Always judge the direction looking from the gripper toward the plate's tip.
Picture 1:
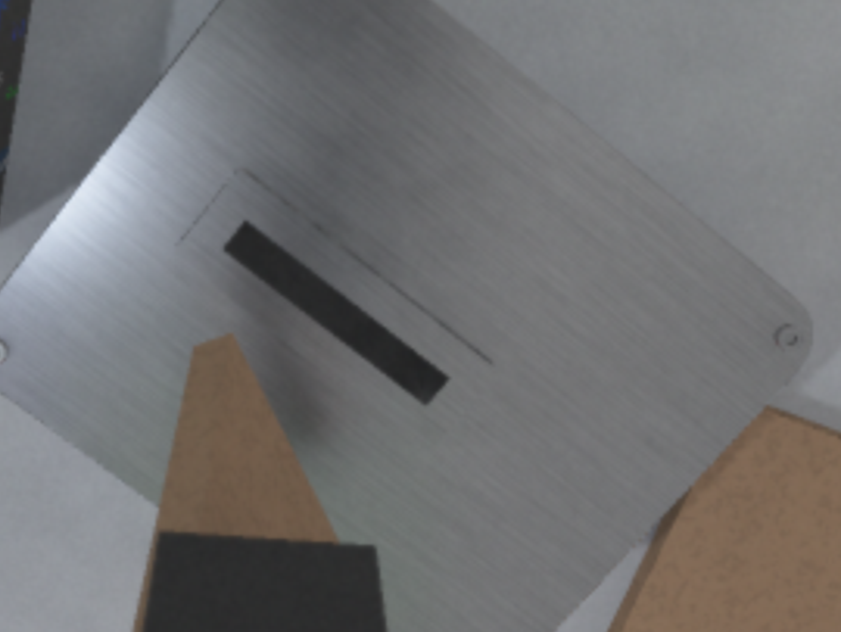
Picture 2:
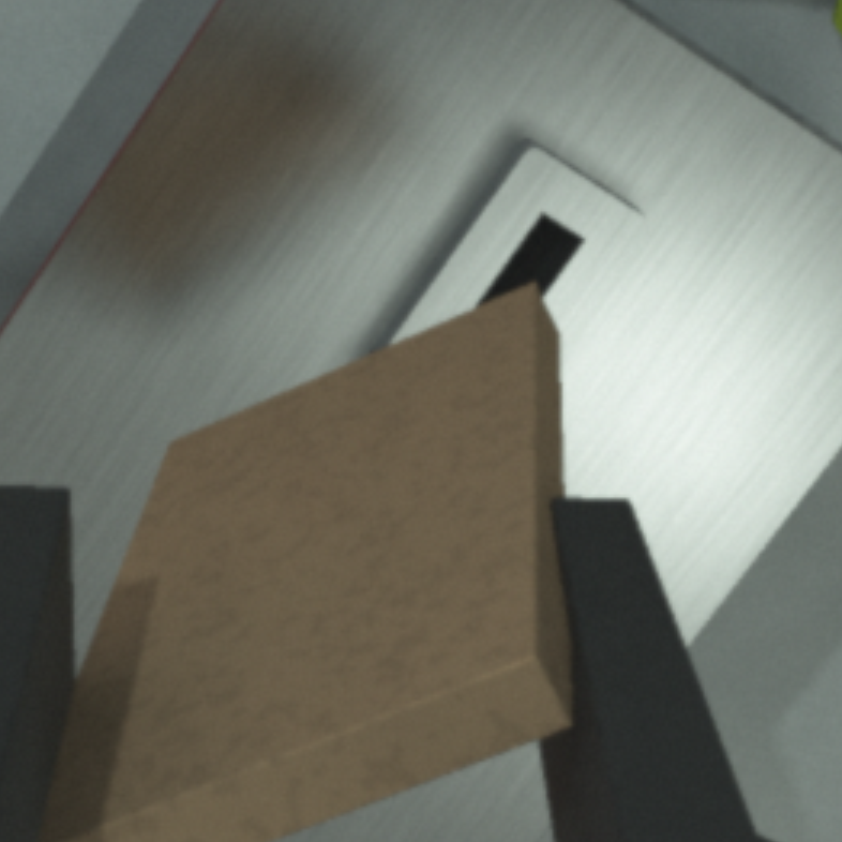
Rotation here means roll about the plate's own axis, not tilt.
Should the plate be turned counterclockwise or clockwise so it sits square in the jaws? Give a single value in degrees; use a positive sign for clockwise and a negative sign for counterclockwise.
28
